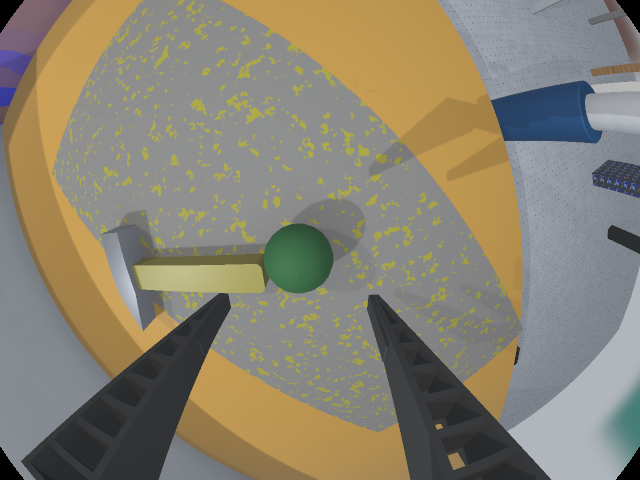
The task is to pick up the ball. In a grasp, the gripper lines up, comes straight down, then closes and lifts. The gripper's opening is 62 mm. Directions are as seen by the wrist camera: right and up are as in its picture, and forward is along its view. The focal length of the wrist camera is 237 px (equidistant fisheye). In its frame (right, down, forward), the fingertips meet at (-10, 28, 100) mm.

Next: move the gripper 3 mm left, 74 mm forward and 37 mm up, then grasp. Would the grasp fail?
Yes.

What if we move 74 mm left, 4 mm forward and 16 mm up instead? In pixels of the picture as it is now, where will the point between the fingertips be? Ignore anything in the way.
(160, 262)

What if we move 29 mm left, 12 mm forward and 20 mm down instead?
(244, 331)

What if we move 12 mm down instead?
(297, 328)
